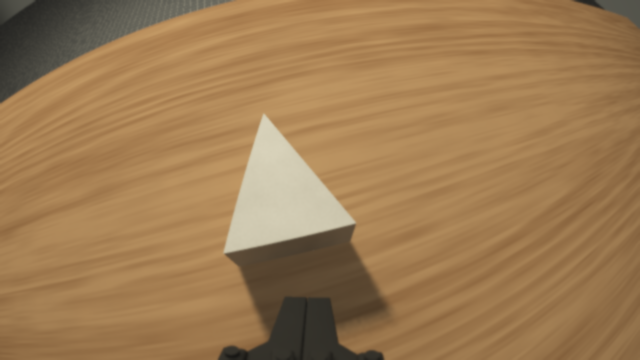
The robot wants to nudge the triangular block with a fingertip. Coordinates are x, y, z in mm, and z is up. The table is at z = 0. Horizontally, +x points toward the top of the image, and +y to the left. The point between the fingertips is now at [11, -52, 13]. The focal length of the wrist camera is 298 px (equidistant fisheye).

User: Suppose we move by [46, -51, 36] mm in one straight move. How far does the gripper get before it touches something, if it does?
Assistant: All the way

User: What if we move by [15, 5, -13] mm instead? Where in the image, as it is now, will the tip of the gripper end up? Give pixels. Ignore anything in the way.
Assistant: [297, 282]

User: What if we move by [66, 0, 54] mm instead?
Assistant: [305, 96]

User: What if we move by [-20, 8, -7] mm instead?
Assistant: [288, 355]

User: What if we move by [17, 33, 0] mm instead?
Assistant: [234, 269]

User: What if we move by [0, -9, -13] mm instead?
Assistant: [327, 313]
